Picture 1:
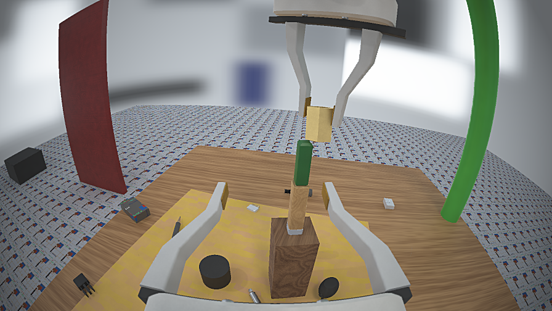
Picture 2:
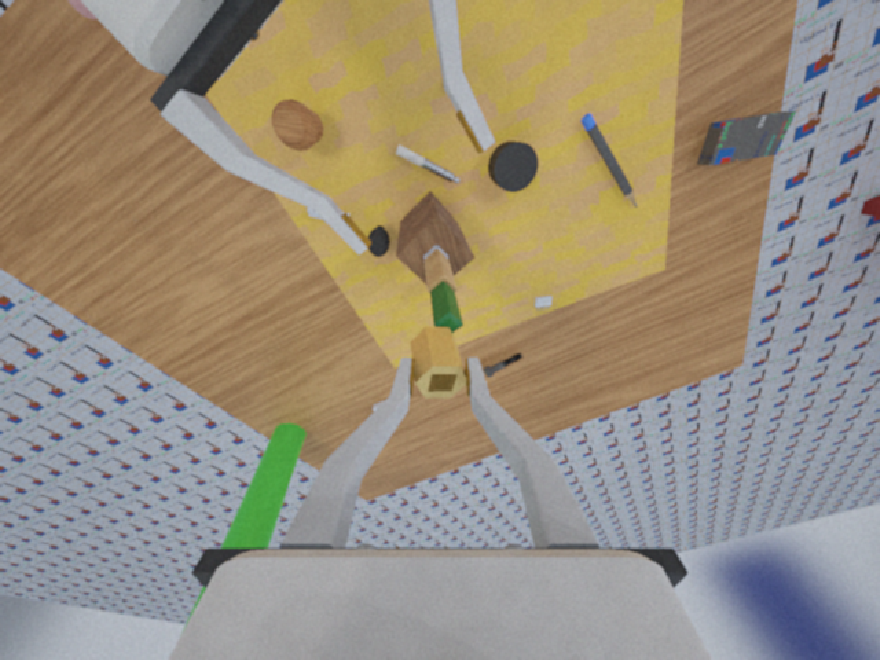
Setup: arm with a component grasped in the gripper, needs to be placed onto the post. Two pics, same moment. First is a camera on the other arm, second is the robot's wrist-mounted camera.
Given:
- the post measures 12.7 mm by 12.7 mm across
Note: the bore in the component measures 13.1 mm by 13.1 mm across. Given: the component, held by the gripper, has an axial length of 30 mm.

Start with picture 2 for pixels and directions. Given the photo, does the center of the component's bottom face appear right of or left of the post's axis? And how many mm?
left, 9.9 mm
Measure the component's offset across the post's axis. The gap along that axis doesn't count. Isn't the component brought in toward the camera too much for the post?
No
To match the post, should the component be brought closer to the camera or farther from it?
Closer
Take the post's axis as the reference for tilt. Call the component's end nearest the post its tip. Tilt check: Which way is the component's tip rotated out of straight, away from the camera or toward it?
The tip is rotated 5° toward the camera.
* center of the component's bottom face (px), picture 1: (318, 139)
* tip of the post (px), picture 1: (305, 141)
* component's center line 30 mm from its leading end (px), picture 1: (320, 107)
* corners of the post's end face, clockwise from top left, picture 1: (298, 139), (309, 139), (312, 143), (301, 143)
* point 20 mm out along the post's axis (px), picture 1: (307, 120)
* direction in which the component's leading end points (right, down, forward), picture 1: [-0.03, 0.95, 0.31]
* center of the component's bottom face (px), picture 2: (433, 342)
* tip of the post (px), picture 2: (449, 326)
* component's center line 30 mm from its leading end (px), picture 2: (442, 382)
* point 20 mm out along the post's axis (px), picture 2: (453, 348)
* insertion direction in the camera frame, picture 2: [-0.08, -0.57, 0.82]
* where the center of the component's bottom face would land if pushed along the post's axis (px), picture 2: (433, 340)
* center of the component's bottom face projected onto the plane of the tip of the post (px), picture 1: (318, 141)
